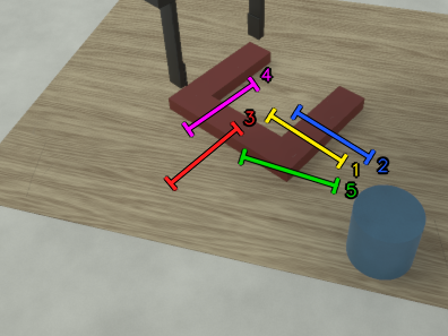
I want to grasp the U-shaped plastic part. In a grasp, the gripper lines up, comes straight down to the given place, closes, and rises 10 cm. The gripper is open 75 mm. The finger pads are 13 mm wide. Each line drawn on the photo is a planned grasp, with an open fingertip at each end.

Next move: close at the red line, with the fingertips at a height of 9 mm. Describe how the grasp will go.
A finger hits the U-shaped plastic part on the way in.
